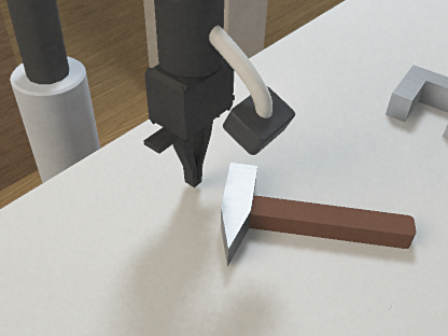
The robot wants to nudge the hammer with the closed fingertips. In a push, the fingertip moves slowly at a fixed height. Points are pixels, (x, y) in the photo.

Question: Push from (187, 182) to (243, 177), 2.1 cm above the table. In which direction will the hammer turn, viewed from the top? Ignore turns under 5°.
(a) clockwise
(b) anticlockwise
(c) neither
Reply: a
